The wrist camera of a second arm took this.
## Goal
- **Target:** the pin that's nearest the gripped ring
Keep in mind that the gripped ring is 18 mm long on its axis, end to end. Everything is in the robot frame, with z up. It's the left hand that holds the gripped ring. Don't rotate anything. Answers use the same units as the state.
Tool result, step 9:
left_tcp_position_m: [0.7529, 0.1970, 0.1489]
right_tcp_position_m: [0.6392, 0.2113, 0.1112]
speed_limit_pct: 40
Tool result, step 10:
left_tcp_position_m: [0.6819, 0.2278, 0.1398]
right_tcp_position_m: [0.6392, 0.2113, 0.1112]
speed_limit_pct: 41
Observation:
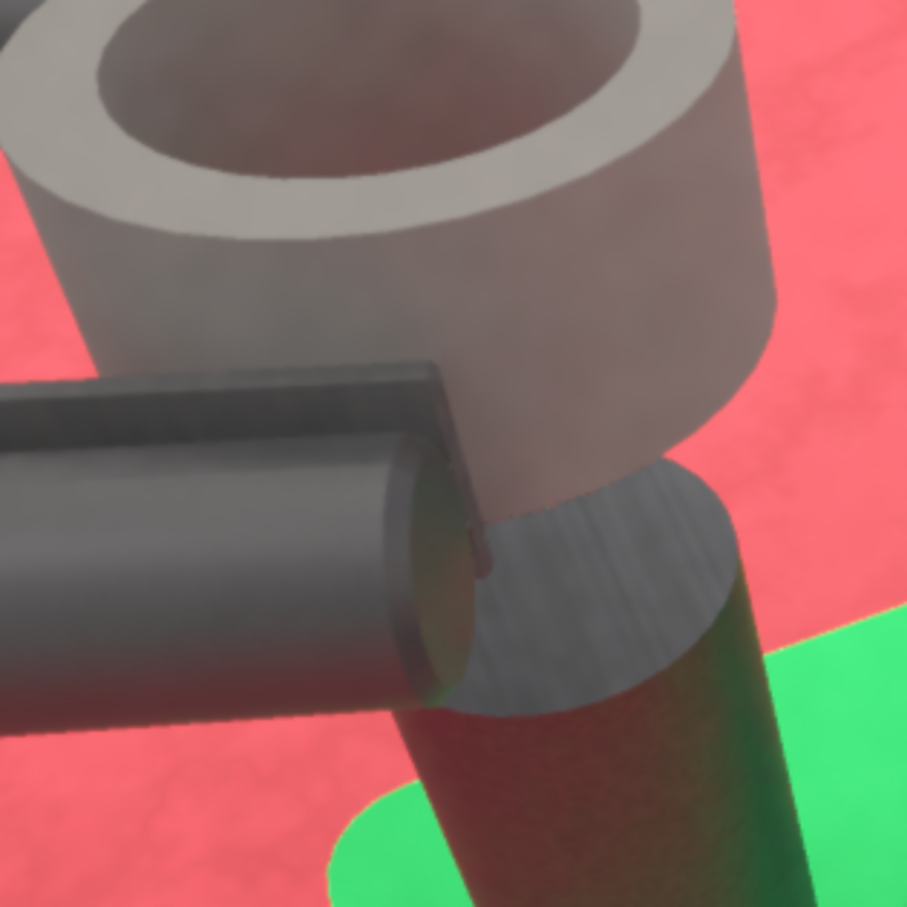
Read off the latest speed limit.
41%
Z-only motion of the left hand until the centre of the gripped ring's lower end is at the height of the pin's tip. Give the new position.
[0.6819, 0.2278, 0.1151]
